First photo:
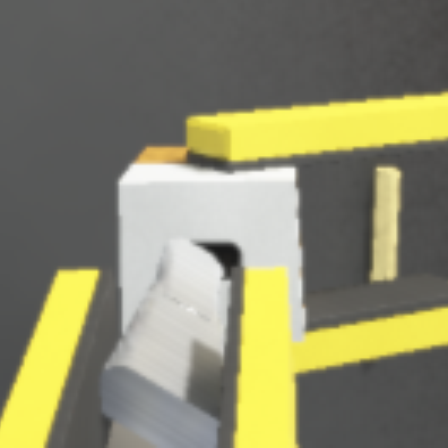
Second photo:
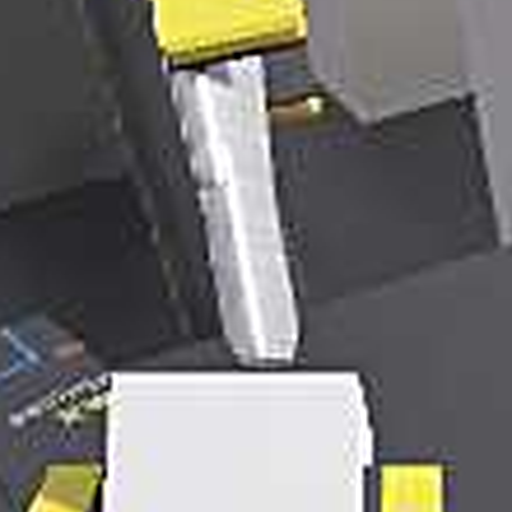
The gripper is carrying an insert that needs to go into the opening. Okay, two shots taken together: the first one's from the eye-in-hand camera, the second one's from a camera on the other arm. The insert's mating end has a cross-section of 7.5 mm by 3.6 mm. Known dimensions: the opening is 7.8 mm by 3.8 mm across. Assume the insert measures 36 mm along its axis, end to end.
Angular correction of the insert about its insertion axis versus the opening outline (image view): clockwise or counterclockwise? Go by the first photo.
counterclockwise

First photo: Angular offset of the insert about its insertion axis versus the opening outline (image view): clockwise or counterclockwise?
clockwise

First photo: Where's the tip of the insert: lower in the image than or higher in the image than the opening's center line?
higher

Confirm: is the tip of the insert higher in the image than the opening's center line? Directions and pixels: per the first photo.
yes

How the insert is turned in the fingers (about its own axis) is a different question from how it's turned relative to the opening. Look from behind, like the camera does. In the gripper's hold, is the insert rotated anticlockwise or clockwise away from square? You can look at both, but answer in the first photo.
It's rotated clockwise by 31 degrees.

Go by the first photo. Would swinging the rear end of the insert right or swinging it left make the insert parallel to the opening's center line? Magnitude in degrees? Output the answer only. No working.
0 degrees

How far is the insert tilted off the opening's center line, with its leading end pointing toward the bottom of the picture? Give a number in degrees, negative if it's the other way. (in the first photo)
-11
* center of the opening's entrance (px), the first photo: (209, 260)
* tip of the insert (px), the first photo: (192, 254)
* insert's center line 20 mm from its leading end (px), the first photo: (179, 336)
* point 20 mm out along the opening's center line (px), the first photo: (197, 302)
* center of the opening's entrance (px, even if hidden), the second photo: (248, 403)
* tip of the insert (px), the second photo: (267, 362)
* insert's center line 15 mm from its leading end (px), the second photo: (234, 181)
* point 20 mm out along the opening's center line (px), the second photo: (251, 152)
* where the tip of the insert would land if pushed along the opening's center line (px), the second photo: (267, 407)
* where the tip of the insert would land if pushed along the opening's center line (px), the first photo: (194, 248)
